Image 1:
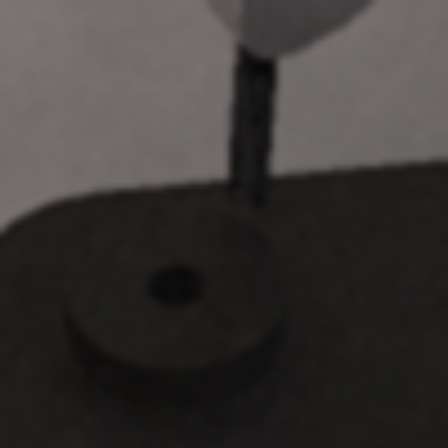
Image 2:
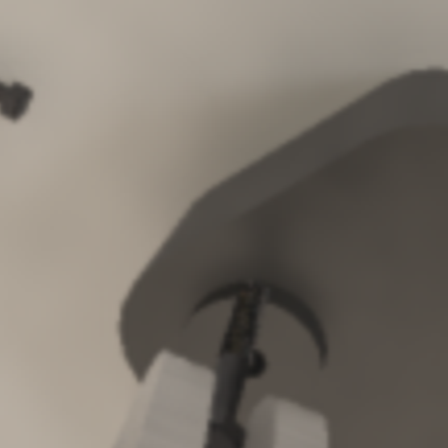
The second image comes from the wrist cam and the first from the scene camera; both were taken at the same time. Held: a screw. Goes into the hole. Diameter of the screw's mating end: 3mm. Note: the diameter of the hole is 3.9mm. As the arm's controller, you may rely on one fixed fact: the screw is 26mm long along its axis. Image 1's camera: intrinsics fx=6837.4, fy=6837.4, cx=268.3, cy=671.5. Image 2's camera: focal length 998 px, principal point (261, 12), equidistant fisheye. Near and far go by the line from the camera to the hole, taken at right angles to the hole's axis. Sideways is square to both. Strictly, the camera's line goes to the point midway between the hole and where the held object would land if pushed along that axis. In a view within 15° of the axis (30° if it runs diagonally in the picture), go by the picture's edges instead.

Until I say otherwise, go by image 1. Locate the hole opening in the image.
(176, 286)
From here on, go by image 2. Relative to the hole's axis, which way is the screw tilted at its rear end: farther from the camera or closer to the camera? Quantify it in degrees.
0 degrees
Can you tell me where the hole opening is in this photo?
(248, 362)
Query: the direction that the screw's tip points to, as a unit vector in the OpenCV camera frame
[0.13, -0.20, 0.97]
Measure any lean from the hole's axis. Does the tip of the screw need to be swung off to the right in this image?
Yes.
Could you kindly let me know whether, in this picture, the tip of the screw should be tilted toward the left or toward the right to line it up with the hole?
The tip should be tilted toward the right.
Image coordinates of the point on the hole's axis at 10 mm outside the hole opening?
(226, 414)
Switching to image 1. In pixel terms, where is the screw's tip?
(247, 195)
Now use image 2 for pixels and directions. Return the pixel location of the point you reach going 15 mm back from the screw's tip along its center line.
(230, 373)
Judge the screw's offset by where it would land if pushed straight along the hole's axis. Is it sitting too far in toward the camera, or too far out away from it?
Too far in toward the camera
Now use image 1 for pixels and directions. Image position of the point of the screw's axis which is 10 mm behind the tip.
(254, 99)
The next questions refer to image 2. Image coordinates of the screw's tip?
(253, 292)
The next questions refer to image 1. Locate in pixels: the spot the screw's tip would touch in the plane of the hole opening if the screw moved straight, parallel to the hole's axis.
(247, 206)
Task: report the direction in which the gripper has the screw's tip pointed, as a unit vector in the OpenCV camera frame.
[-0.04, 0.59, 0.81]
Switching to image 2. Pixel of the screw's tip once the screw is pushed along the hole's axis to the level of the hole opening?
(256, 287)
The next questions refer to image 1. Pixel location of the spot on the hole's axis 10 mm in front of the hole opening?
(174, 184)
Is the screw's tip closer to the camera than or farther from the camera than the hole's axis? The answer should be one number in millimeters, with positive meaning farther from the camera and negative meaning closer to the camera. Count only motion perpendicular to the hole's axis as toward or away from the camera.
7
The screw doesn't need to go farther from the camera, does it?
No, it doesn't.
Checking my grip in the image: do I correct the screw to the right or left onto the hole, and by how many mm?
Left, 5 mm
